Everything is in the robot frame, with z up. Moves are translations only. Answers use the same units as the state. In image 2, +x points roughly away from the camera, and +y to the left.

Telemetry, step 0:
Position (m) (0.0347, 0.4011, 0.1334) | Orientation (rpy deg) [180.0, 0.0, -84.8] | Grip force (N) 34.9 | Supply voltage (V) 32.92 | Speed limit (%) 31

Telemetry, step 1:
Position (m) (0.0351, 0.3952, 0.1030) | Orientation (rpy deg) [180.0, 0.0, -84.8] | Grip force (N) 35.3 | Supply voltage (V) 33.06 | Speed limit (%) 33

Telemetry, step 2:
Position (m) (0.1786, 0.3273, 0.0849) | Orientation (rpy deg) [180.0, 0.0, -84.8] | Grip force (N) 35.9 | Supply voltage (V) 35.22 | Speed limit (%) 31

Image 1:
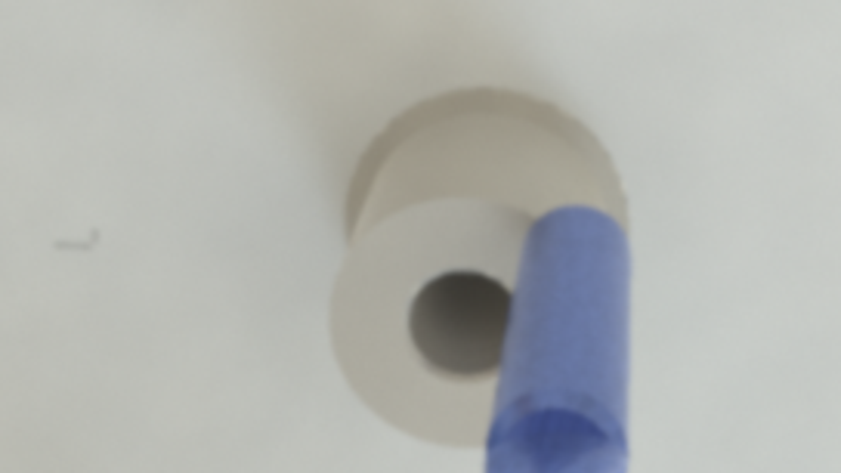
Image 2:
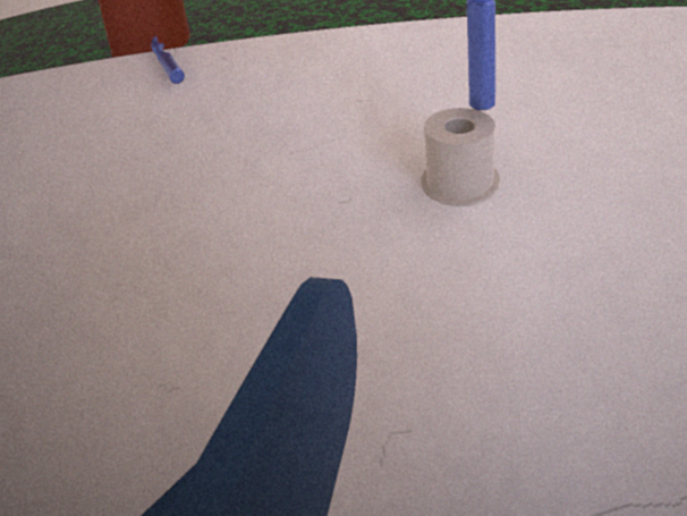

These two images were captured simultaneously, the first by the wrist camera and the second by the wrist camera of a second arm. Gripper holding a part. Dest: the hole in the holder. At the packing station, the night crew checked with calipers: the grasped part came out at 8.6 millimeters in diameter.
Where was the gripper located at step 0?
(0.0347, 0.4011, 0.1334)

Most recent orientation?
[180.0, 0.0, -84.8]

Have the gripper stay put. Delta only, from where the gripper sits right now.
(0.0000, 0.0000, 0.0000)

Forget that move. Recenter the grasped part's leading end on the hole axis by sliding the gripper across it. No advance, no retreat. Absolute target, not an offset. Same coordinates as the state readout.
(0.1700, 0.3349, 0.0849)
